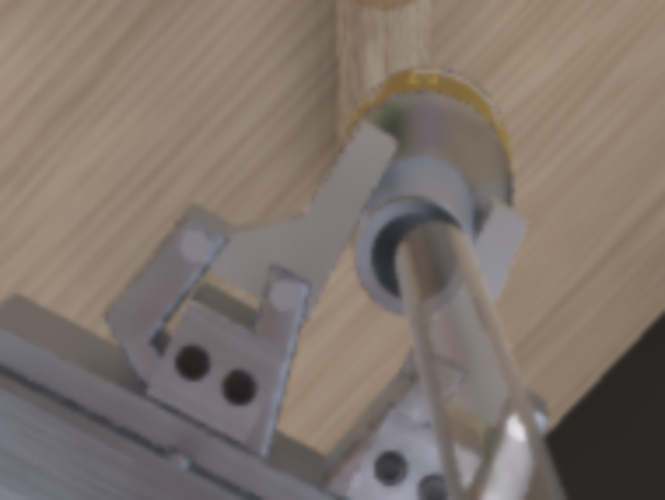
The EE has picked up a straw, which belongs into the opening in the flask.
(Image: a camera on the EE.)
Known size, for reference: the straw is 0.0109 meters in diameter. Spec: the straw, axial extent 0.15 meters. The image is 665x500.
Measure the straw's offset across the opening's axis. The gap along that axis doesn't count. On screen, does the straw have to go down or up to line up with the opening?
Down
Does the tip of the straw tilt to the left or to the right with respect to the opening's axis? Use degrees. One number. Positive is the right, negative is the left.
-7
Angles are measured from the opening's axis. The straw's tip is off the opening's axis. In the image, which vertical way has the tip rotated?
Up
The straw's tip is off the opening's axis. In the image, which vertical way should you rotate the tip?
Down
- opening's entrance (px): (413, 258)
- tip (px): (435, 262)
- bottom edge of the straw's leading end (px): (435, 302)
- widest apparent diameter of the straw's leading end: 81 px
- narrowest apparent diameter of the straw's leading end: 78 px
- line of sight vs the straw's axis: 19°
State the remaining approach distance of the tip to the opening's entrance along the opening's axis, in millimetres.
Unclear from nearly end-on: roughly 1 to 25 mm. A side view would settle it.
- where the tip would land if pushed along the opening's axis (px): (437, 242)
